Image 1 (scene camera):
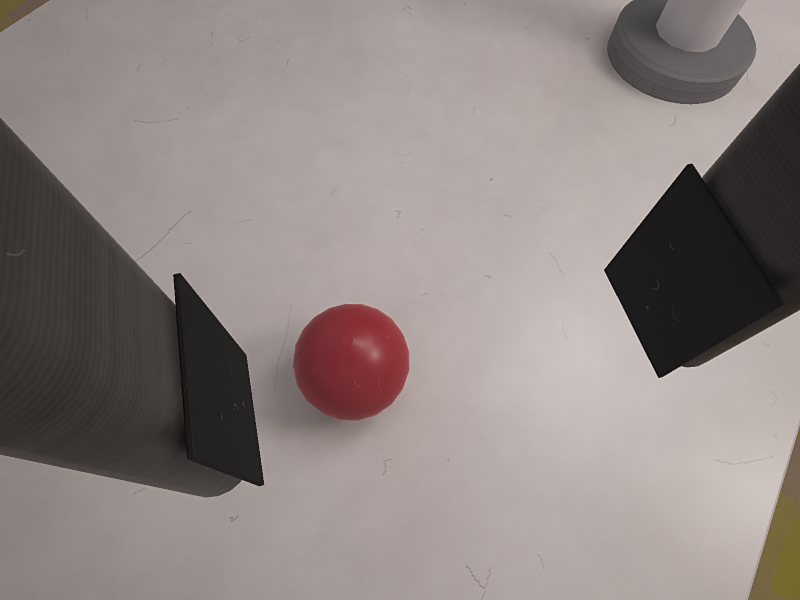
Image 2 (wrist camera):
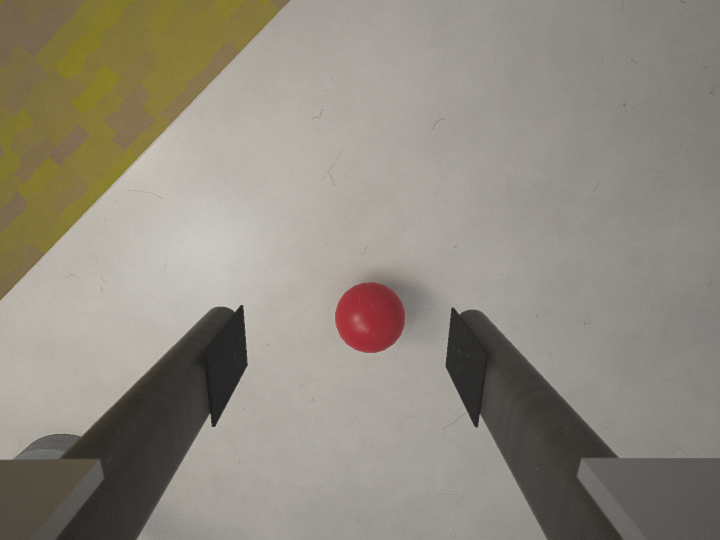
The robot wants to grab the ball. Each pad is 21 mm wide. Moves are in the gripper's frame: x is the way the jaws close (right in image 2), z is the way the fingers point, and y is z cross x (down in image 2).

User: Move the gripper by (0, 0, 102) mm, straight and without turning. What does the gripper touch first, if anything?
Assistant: Nothing

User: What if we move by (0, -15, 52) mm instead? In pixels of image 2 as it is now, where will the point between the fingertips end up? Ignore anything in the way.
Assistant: (349, 253)

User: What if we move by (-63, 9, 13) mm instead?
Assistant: (170, 340)

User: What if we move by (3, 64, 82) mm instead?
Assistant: (351, 370)

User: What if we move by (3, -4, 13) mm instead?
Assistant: (355, 310)
